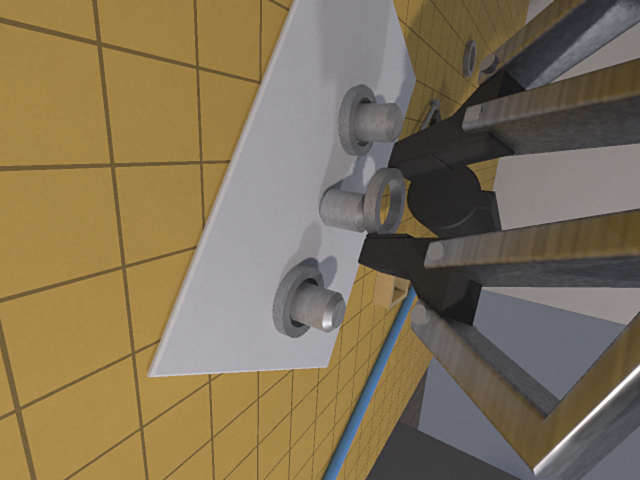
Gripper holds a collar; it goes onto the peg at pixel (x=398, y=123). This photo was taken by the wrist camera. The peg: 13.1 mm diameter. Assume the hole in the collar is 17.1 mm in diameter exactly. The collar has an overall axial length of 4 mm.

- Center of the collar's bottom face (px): [379, 203]
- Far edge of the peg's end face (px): [402, 125]
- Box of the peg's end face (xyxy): [393, 109, 403, 137]
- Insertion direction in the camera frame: [-0.84, -0.20, 0.50]
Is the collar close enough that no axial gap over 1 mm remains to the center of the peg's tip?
Yes
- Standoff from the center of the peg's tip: 1 mm
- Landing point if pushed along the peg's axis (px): [377, 203]
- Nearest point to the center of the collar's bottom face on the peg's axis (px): [400, 123]
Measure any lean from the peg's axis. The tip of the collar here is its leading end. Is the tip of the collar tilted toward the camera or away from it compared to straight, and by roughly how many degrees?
Away from the camera, 3°
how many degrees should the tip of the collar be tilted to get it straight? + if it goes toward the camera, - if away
+3°
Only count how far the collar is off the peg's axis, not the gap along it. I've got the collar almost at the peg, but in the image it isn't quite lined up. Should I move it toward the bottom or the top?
top
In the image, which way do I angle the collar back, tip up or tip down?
Tip up
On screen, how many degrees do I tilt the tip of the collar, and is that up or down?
2°, up
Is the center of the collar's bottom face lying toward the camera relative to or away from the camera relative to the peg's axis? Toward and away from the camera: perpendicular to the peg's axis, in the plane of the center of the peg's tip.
Toward
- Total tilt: 3°
